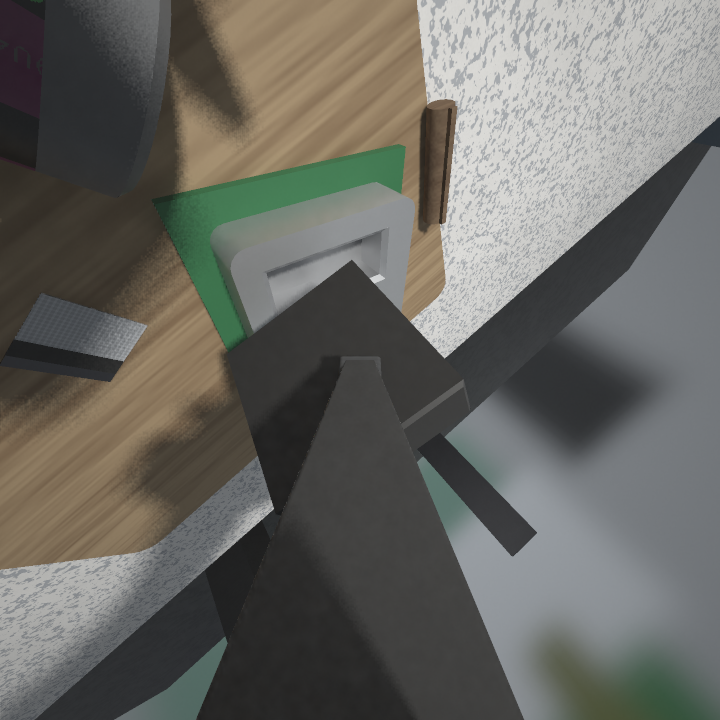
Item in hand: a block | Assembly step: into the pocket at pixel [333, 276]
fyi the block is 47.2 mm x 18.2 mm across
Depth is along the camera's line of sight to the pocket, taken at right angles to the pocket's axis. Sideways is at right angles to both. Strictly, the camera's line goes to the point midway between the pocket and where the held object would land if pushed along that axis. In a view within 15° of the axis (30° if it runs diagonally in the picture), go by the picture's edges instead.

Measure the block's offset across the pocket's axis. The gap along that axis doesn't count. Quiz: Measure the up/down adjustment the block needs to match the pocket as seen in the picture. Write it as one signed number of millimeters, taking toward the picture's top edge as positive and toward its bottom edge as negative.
+18.9 mm

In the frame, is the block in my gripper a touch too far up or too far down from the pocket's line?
down

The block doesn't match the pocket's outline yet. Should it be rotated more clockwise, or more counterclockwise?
It should be rotated more clockwise.

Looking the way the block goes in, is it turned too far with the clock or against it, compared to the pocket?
Against it

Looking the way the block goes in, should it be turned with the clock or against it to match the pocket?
With it

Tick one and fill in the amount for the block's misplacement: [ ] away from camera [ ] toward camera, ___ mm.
Toward camera, 9.8 mm

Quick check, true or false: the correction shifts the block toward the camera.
False

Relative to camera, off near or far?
Near

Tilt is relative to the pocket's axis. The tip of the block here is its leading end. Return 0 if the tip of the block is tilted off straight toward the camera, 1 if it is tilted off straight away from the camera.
1

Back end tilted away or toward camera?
toward

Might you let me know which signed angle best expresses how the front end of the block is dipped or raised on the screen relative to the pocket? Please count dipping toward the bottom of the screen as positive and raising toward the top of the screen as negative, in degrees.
-7.0°

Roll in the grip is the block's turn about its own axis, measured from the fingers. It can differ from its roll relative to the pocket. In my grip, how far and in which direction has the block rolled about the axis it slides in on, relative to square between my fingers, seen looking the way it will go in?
24.8° counterclockwise

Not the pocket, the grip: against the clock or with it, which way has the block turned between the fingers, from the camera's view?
against

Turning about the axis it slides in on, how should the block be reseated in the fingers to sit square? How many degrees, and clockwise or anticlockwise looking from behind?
24.8 degrees clockwise
